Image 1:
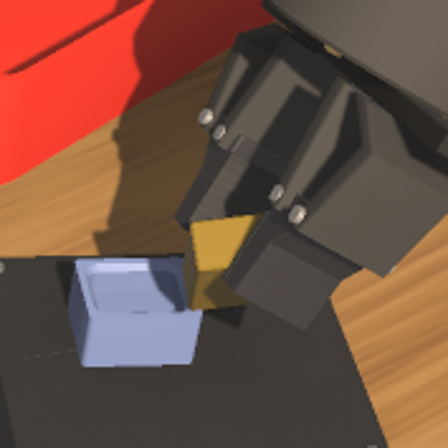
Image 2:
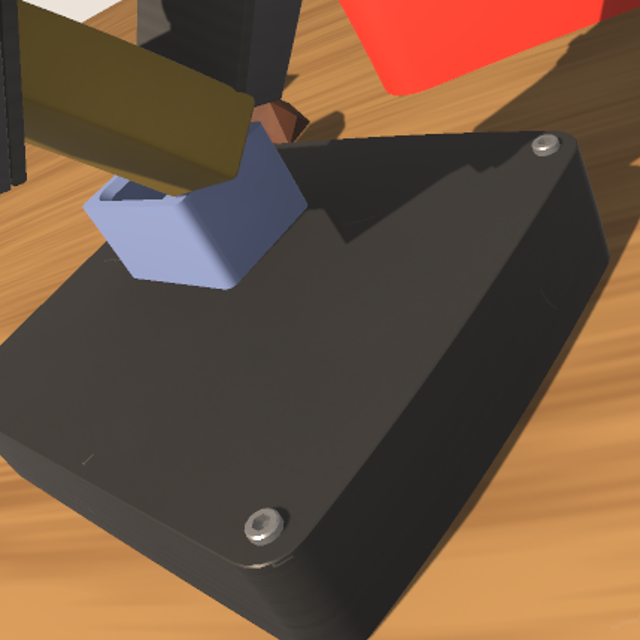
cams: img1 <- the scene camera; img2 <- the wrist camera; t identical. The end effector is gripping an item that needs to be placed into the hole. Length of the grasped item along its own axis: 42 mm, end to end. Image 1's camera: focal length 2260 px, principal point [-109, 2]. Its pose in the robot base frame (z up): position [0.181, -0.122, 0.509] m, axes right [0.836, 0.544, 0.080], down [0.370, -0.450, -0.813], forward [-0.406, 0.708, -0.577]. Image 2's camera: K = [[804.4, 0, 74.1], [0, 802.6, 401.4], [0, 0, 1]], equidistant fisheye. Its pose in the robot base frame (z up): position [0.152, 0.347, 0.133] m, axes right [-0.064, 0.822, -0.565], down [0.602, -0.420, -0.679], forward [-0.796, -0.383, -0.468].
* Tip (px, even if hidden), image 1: [222, 283]
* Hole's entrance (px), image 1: [138, 287]
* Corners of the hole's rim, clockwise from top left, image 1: [89, 267], [174, 266], [188, 308], [100, 310]
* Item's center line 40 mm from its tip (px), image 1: [233, 243]
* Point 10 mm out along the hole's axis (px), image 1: [143, 260]
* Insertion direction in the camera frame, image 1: [-0.08, 0.81, 0.58]
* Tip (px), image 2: [213, 150]
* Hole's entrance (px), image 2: [167, 165]
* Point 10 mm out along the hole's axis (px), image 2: [137, 121]
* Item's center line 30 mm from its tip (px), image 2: [32, 79]
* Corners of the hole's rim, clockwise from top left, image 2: [101, 196], [158, 143], [238, 133], [177, 192]
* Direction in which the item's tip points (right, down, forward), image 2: [0.91, 0.24, 0.34]
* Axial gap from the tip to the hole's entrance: 5 mm
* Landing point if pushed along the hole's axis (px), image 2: [230, 176]
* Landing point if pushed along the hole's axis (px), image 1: [219, 297]

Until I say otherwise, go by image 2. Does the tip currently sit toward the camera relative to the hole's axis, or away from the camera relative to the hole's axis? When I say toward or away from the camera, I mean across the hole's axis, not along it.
Toward

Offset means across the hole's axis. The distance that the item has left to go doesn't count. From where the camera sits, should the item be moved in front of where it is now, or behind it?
behind

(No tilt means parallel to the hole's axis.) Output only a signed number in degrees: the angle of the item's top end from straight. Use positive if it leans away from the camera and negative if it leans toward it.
-8

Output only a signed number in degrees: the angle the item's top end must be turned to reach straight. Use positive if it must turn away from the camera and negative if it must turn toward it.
8

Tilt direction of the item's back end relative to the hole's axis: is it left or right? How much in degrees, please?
Left, 32°

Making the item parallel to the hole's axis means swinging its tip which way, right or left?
Left

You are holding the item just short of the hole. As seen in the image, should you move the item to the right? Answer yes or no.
No

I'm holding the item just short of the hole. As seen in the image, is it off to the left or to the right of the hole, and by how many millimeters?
To the right, 8 mm

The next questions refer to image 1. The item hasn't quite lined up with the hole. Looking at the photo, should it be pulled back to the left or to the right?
It should be pulled back to the left.

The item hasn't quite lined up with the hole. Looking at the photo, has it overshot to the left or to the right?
It has overshot to the right.
